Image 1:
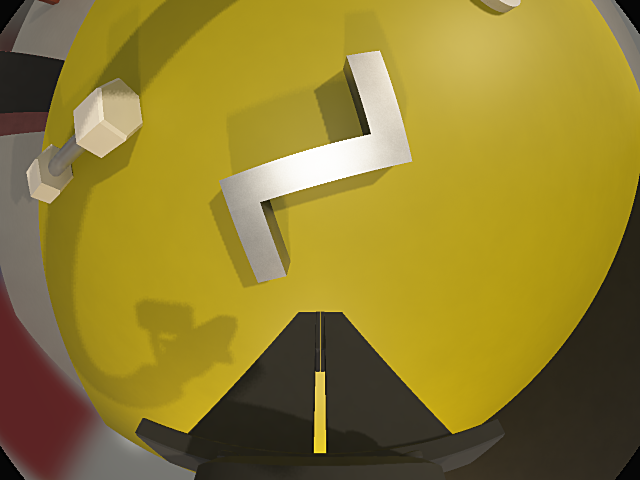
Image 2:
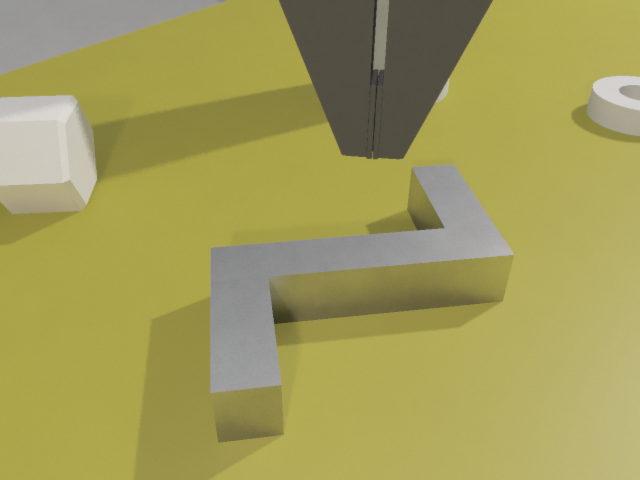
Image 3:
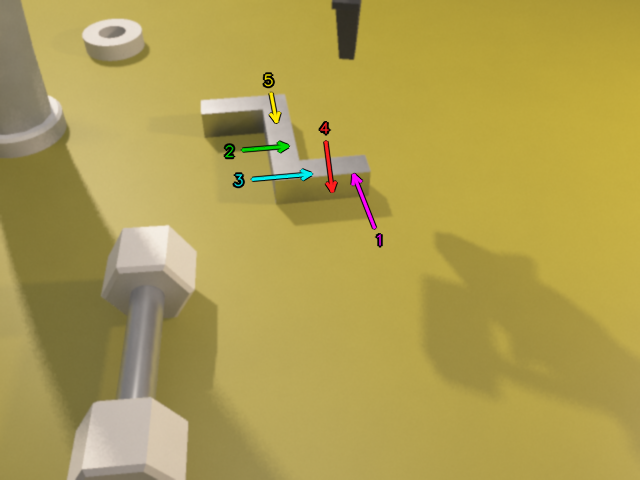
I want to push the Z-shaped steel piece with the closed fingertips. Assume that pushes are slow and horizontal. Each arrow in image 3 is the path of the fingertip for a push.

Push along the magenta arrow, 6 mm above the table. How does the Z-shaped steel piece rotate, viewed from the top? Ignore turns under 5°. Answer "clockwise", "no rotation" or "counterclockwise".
counterclockwise
